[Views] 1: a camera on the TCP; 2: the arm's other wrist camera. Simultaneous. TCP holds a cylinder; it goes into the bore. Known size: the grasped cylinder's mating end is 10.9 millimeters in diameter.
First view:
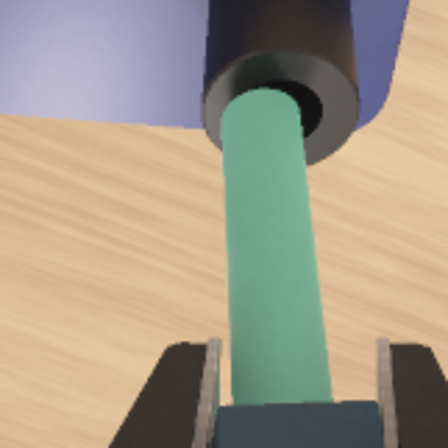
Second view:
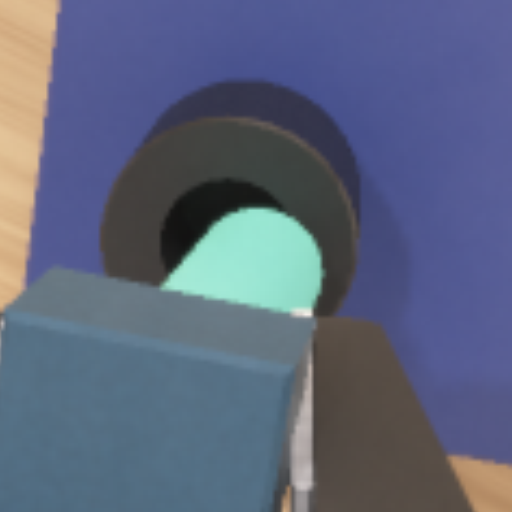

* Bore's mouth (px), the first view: (281, 112)
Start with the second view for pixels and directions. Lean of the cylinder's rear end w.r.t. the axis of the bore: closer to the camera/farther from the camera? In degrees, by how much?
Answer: Closer, 1.0°
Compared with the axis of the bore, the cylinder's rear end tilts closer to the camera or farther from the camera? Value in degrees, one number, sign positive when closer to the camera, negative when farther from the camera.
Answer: 1.0
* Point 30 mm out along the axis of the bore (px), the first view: (283, 327)
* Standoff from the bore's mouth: 2 mm
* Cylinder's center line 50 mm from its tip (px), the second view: (136, 463)
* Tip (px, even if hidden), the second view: (260, 269)
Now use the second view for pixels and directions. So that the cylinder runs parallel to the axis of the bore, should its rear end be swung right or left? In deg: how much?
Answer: Right, 4.7°
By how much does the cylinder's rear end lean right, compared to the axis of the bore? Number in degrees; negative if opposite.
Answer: -4.7
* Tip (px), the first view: (260, 114)
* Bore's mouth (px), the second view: (228, 246)
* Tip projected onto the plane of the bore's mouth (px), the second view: (261, 264)
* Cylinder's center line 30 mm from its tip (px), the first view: (277, 338)
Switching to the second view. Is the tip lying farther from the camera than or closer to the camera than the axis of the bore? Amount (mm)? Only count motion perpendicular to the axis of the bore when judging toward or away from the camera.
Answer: Farther, 1 mm
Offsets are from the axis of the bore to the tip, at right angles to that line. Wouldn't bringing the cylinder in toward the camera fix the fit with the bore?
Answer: Yes
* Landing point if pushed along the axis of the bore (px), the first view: (260, 105)
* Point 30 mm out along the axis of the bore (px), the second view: (191, 353)
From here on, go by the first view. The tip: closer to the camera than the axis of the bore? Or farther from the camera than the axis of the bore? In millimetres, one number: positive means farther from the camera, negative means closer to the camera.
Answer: -2
